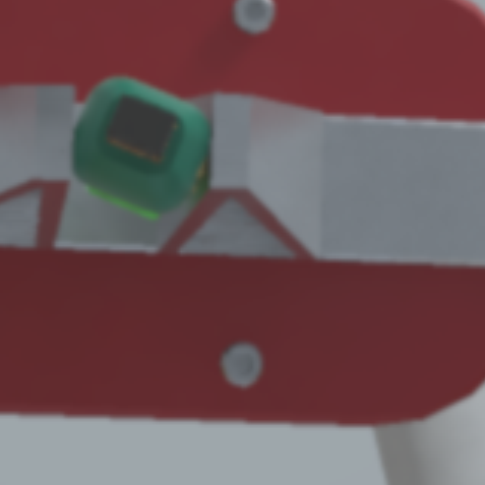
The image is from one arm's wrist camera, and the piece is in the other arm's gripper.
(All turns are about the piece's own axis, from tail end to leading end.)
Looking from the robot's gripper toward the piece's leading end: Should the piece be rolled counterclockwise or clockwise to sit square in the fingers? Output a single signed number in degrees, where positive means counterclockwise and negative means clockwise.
-21
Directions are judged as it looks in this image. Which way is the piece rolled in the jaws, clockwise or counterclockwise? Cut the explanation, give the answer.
Clockwise
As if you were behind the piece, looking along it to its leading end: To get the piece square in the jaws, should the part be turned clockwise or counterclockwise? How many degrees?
Clockwise, 21 degrees
